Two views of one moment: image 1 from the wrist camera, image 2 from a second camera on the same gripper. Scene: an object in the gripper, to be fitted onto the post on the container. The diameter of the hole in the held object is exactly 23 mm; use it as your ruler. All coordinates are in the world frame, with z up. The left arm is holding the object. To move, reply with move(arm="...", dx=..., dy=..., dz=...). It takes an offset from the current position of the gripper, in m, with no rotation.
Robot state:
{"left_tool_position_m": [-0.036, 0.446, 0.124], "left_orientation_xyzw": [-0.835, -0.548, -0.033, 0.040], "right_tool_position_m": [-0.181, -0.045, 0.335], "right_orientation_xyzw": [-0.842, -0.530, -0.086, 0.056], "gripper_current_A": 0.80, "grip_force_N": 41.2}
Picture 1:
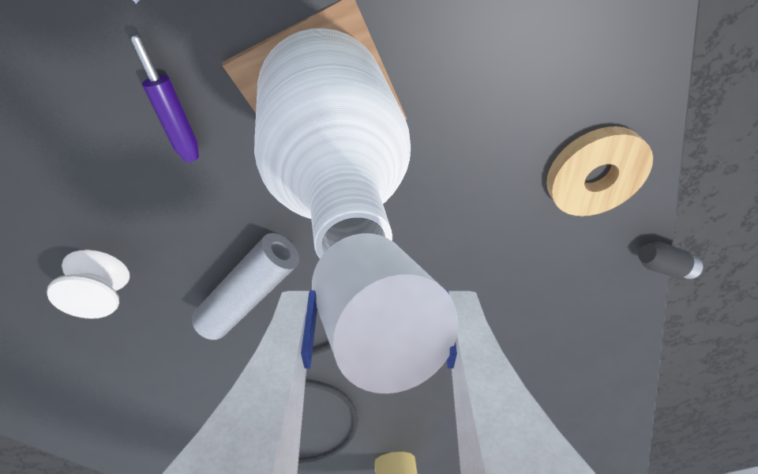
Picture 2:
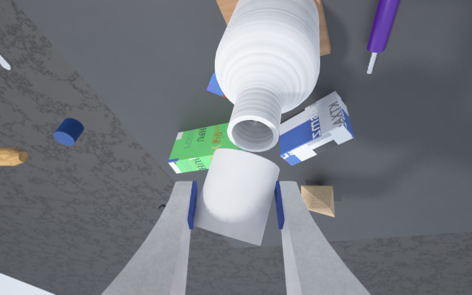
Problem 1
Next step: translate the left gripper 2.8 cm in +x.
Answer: move(arm="left", dx=0.028, dy=0.000, dz=0.000)
